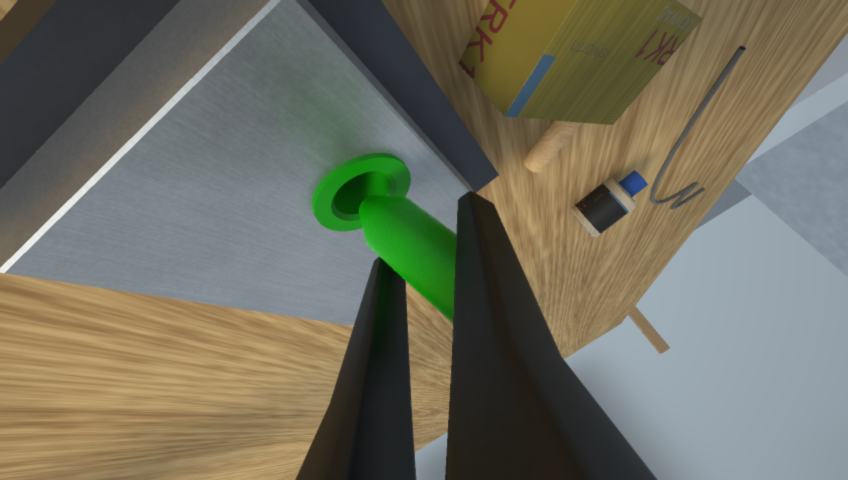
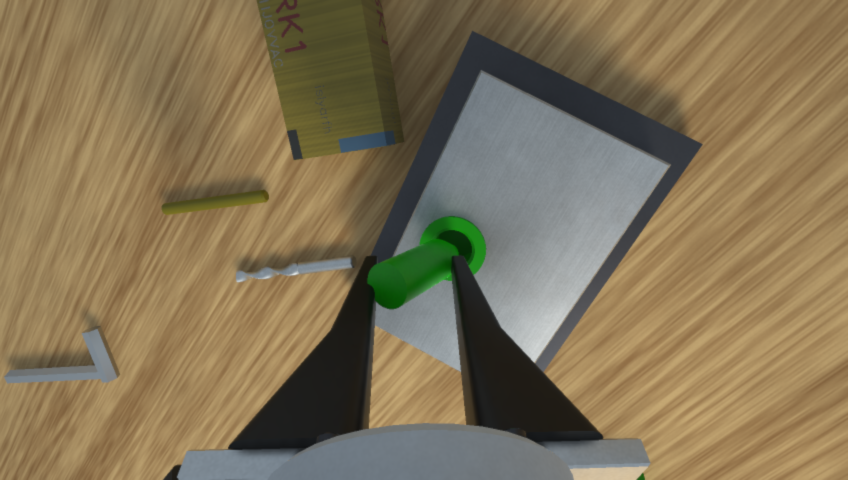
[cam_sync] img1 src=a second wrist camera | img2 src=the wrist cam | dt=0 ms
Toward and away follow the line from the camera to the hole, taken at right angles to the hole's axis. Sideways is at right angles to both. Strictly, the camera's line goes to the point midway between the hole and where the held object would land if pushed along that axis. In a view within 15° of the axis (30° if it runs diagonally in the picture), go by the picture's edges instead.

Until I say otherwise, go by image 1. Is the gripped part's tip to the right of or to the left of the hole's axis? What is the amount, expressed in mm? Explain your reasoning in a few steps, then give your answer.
Tip at [370, 207], hole at [364, 197]
Gap along the axis ≈ 3.5 mm
Pushed straight in, it lands at [364, 197]
Its miss has a component of 0.0 px to the left
Scale that way ≈ 4.01 px/mm
Offset = 0.0 / 4.01 = 0.0 mm
Final answer: 0.0 mm
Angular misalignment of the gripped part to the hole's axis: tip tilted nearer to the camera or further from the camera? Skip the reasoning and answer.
further
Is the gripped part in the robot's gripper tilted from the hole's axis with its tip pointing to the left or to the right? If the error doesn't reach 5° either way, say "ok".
left
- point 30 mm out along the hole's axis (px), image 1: [420, 294]
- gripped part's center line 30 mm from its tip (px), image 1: [451, 274]
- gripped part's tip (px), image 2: [450, 252]
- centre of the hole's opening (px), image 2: [451, 249]
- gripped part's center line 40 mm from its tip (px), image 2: [387, 285]
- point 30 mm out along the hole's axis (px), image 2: [437, 278]
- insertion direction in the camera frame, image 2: [0.21, -0.28, 0.94]
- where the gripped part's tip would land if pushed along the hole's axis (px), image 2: [452, 249]
